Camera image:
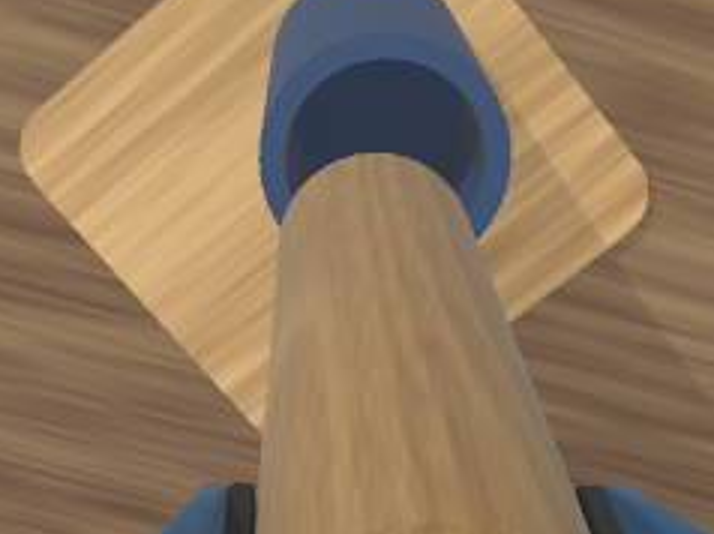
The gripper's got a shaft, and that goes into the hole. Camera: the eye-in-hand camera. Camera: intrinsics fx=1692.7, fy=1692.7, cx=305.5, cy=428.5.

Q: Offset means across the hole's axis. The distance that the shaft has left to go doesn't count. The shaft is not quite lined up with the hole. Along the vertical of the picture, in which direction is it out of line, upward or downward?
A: Downward
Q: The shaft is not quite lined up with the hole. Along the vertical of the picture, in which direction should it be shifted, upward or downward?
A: Upward
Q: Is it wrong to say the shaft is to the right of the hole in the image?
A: Yes
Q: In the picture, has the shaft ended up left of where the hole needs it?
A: Yes
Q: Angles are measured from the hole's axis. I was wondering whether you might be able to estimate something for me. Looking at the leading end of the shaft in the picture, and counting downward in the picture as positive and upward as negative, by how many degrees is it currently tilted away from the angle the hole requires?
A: +2°
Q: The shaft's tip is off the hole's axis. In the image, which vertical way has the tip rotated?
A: Down
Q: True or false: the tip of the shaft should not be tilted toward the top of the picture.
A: False
